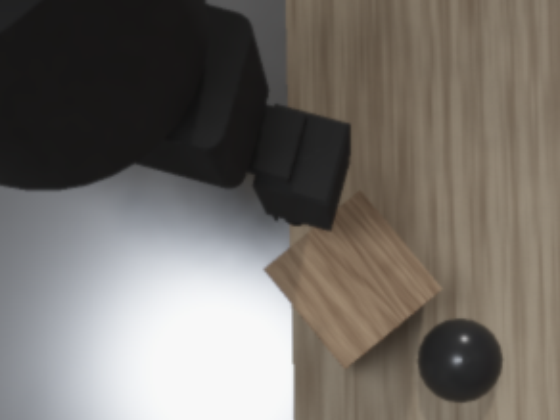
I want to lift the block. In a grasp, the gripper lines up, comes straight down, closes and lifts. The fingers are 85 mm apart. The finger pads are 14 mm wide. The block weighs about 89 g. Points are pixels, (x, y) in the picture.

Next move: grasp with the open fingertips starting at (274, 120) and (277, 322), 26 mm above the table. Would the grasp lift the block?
No.
